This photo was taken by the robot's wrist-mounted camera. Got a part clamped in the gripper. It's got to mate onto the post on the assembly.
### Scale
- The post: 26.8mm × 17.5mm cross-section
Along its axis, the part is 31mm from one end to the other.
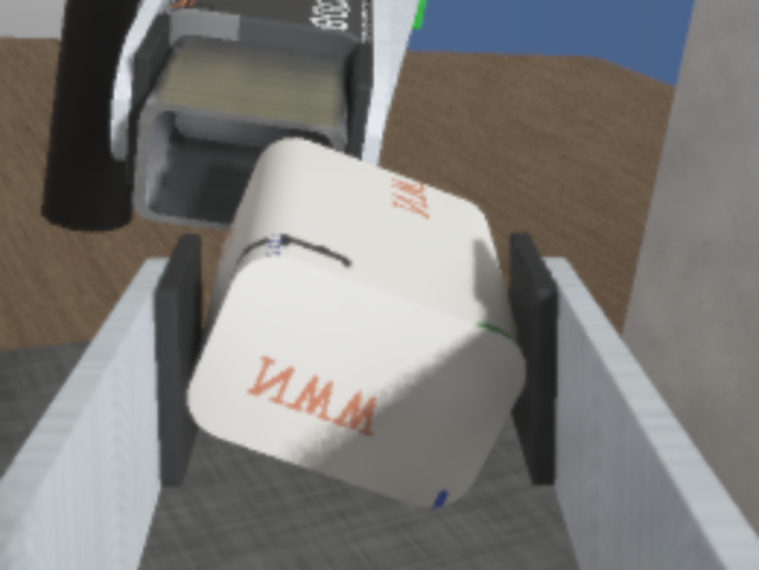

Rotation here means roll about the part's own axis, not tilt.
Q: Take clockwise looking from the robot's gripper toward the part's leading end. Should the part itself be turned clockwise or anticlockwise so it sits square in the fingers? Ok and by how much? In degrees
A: Anticlockwise, 23°
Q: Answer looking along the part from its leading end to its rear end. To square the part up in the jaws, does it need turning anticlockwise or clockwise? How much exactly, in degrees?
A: Clockwise, 23°
